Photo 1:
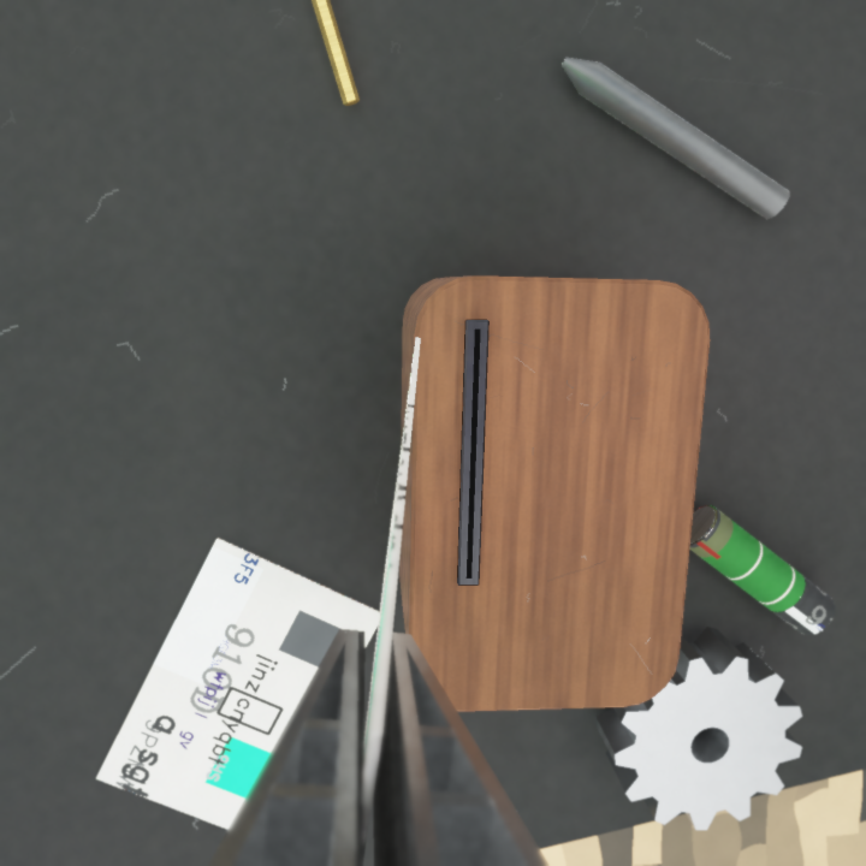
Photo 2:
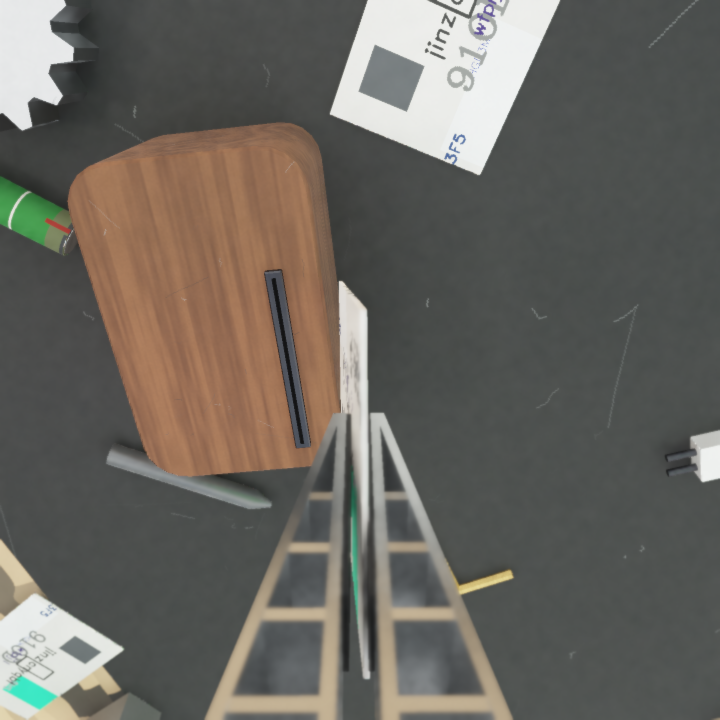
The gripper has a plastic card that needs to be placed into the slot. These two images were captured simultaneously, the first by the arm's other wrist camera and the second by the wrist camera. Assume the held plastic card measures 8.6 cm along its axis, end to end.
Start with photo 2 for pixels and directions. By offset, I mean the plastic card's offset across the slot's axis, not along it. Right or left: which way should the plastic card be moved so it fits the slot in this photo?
left
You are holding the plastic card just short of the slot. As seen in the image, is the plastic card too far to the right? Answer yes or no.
Yes
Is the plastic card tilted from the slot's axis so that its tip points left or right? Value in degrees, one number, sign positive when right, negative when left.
-1
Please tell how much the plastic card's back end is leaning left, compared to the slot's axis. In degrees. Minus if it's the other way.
-1
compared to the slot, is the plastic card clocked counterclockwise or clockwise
clockwise
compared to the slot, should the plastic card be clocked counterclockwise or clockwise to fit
counterclockwise
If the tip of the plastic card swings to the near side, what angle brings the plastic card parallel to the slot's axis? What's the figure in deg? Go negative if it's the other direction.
+18
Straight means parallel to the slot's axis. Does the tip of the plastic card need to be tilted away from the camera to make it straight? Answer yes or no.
no
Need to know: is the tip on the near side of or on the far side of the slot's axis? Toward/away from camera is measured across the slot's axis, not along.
near side
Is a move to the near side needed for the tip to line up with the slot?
no
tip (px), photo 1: [401, 464]
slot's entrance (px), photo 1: [473, 458]
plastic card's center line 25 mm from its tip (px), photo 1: [392, 540]
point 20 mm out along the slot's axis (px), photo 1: [488, 483]
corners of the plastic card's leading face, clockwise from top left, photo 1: [414, 344], [419, 344], [389, 566], [385, 566]
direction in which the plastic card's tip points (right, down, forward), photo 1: [0.02, -0.47, 0.88]
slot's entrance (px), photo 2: [288, 366]
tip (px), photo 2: [342, 379]
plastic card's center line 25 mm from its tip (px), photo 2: [345, 400]
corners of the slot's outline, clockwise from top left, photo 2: [271, 282], [276, 281], [303, 440], [299, 441]
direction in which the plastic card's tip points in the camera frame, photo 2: [-0.07, -0.17, 0.98]
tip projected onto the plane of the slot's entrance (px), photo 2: [342, 364]
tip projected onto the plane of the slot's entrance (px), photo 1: [399, 454]
